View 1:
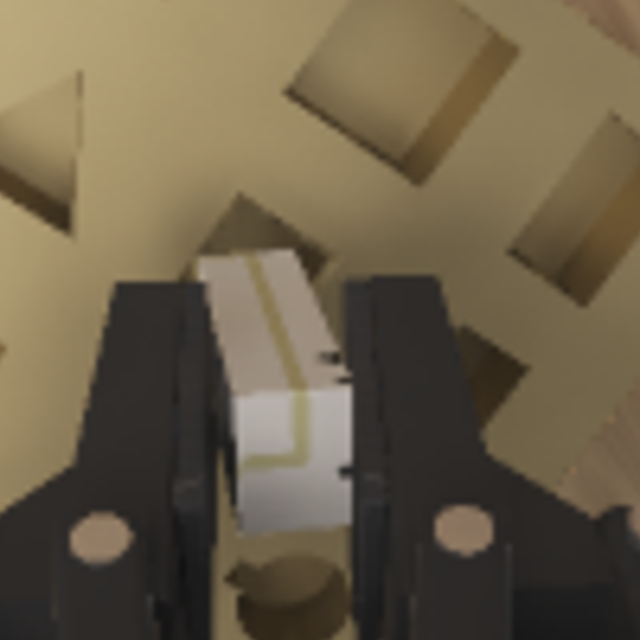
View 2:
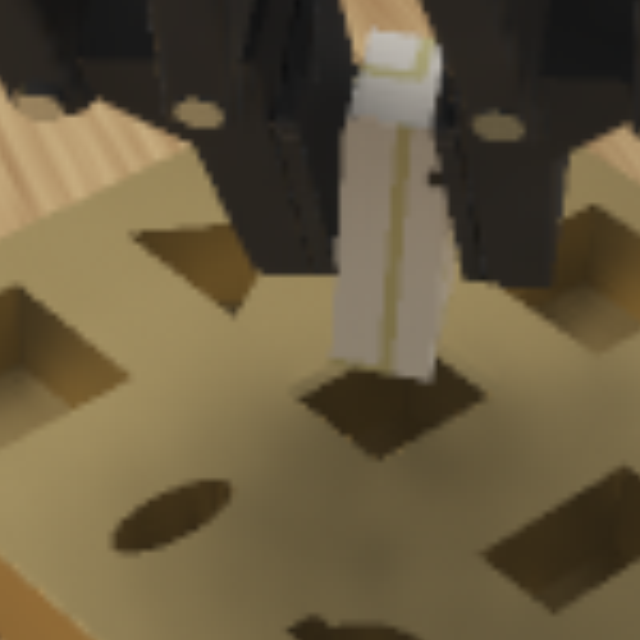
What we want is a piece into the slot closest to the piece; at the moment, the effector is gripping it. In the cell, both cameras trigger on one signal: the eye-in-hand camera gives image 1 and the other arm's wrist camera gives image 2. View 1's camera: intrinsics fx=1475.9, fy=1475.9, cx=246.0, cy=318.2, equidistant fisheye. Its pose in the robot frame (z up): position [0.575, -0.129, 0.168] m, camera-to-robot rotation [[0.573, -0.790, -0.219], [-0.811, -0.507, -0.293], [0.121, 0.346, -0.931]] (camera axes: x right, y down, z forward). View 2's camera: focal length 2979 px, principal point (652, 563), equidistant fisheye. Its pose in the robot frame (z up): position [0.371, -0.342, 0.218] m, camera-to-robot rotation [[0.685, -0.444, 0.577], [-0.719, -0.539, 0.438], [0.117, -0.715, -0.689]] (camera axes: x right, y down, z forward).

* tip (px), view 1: (246, 313)
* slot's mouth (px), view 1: (245, 290)
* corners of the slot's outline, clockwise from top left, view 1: (241, 204), (331, 262), (249, 374), (159, 319)
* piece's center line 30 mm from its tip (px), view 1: (290, 448)
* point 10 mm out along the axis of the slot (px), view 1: (256, 321)
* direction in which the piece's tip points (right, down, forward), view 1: [-0.13, -0.40, 0.91]
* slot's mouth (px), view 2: (394, 389)
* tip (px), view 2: (391, 327)
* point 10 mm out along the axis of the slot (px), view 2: (400, 316)
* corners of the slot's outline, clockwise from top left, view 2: (298, 391), (410, 329), (490, 388), (378, 453)
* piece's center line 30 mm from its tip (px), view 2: (409, 102)
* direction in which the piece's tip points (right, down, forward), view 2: [-0.12, 0.67, 0.73]
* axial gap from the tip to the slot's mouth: 8.0 mm
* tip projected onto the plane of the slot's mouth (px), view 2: (387, 386)
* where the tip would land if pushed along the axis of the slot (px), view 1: (238, 288)
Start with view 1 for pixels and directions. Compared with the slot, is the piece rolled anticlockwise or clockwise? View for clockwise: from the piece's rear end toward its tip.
anticlockwise
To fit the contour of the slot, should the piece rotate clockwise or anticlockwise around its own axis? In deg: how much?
clockwise, 38°
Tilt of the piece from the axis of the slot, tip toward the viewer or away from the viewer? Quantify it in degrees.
toward, 4°
